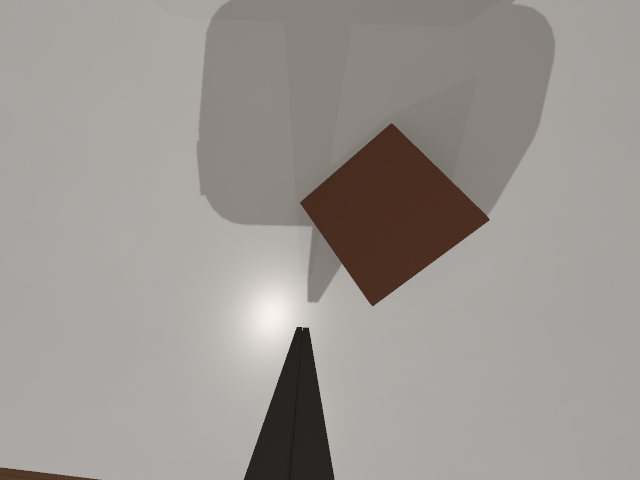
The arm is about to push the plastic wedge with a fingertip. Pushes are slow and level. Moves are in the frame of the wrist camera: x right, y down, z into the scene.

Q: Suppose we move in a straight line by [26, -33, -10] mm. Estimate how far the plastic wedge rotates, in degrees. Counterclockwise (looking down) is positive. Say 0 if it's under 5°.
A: 0

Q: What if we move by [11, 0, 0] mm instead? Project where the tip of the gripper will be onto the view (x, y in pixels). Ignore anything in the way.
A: [327, 340]

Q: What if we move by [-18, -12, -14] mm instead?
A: [255, 323]

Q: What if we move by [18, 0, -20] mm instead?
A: [346, 357]

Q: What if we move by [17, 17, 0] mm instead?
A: [340, 379]
